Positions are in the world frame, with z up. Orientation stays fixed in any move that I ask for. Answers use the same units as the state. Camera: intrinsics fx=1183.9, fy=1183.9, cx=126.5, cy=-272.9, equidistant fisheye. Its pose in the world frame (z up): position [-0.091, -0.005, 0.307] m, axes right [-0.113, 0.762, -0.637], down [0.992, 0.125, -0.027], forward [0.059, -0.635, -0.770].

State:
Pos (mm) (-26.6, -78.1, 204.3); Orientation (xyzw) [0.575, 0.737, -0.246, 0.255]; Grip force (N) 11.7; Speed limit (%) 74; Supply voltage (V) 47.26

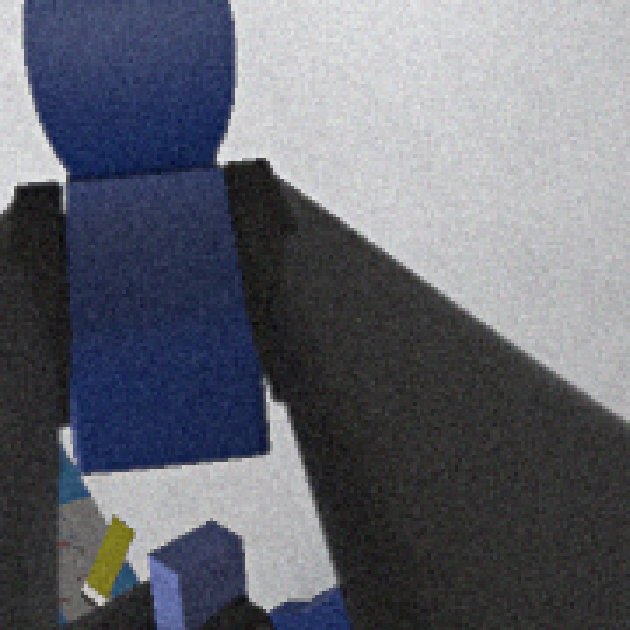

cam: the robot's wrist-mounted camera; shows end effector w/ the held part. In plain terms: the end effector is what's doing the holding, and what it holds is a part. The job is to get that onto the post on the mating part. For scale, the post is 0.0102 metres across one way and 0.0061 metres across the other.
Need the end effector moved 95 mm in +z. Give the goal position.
(-26.6, -78.1, 299.3)

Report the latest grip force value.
11.7 N
